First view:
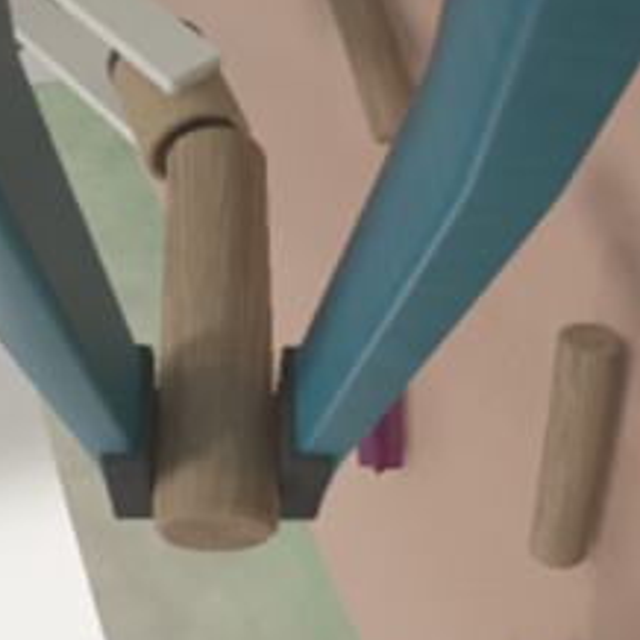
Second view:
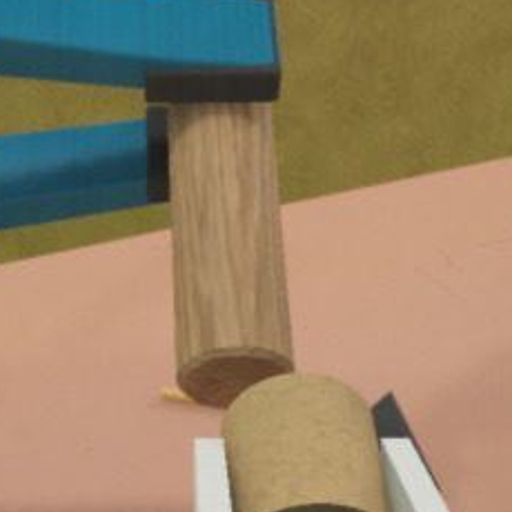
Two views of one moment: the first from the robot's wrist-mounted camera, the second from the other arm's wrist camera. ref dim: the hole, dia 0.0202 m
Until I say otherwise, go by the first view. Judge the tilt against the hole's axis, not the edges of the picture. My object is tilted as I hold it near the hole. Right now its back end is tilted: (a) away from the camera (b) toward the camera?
b
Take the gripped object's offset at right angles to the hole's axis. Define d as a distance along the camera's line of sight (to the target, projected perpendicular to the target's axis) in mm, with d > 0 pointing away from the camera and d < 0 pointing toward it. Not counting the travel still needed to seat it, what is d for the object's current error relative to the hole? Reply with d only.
-8.5
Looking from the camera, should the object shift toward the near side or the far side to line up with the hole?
Far side
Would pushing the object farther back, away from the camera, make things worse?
No
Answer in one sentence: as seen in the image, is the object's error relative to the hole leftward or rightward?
Its error is rightward.
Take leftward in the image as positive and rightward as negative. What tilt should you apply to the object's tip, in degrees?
17.9°
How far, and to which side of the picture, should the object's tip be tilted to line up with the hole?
17.9° to the left
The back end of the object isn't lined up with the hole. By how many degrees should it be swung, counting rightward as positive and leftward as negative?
+17.9°
